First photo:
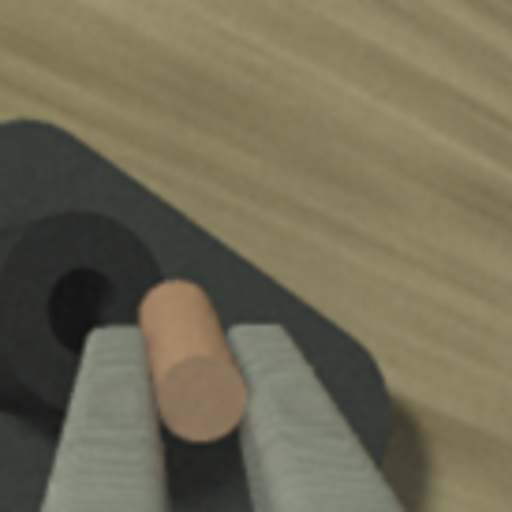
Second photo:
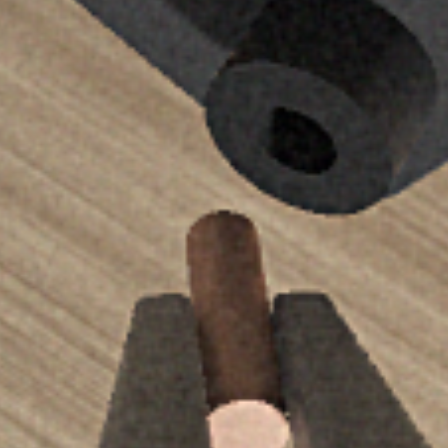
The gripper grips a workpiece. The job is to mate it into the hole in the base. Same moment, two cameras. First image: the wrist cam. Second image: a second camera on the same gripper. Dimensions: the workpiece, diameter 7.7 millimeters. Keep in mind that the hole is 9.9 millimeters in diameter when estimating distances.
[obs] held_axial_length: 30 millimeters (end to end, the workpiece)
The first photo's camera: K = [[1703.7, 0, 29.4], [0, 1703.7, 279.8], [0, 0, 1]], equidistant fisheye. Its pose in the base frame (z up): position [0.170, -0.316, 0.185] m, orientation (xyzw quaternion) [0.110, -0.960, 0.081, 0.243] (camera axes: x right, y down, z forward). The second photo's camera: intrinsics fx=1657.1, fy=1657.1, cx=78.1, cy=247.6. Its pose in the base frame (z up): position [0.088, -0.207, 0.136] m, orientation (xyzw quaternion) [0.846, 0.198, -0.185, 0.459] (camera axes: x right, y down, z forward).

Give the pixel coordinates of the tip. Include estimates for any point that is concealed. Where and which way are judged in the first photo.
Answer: [176, 317]
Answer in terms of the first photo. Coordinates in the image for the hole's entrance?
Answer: [85, 311]
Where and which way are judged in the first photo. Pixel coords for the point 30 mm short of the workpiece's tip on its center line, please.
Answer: [201, 397]
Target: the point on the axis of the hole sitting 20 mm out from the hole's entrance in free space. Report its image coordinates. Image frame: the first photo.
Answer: [186, 294]
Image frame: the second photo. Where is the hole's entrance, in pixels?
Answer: [295, 141]
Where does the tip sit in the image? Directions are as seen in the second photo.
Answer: [222, 241]
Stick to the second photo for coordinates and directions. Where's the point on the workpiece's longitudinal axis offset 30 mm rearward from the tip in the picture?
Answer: [245, 432]
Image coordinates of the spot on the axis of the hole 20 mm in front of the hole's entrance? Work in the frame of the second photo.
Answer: [214, 269]
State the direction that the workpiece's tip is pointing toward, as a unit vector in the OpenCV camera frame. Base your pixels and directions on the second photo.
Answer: [0.00, -0.58, 0.82]
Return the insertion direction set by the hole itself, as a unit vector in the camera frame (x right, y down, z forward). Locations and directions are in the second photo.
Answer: [0.49, -0.70, 0.51]
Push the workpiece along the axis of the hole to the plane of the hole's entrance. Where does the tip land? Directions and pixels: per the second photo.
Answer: [295, 128]
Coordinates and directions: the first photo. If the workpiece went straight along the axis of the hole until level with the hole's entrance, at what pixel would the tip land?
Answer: [88, 330]
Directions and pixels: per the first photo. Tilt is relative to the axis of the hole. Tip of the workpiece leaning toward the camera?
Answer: No
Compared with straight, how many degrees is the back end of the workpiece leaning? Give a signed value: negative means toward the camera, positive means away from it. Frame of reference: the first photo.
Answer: -32°
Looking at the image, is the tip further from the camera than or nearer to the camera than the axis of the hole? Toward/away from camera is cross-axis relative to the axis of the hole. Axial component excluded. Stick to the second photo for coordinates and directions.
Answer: nearer
